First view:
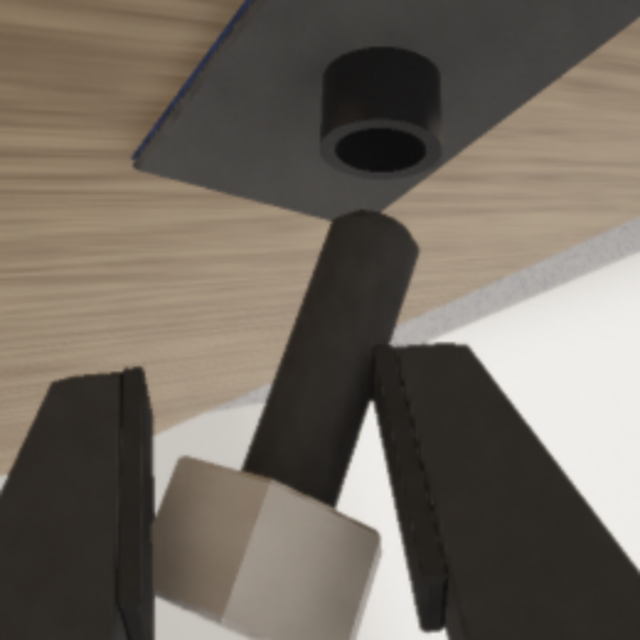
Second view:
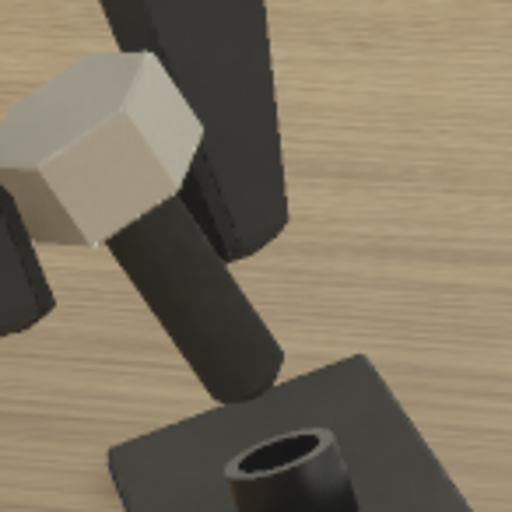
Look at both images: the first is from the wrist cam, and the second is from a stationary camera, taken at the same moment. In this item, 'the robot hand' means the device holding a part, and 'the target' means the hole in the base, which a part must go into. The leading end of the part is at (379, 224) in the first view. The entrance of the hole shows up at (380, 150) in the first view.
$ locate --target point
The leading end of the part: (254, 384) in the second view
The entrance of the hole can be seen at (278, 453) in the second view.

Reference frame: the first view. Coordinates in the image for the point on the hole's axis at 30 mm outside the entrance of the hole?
(377, 406)

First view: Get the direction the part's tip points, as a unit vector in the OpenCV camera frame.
[0.38, -0.85, 0.38]

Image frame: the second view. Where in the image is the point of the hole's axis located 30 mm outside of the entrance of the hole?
(200, 231)

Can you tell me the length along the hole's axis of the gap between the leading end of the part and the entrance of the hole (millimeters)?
9.5

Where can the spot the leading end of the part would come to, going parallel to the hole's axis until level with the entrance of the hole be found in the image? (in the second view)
(278, 453)

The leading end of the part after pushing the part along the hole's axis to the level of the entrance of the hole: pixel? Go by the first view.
(380, 150)

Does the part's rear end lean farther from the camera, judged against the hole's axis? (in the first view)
Yes

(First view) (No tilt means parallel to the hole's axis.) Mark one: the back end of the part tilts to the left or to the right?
left
